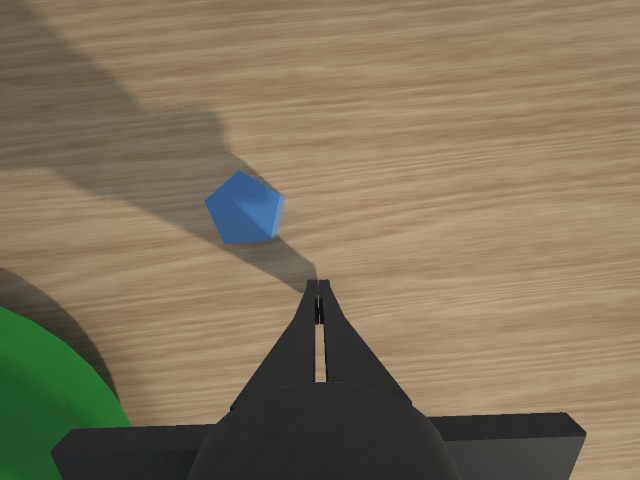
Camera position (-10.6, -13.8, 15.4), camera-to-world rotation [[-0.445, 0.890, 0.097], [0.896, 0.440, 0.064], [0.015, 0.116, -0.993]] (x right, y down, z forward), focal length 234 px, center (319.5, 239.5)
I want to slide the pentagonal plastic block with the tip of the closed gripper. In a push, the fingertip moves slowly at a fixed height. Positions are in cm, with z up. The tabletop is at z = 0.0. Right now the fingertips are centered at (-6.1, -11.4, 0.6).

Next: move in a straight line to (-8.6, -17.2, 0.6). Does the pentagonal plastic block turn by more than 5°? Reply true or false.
false
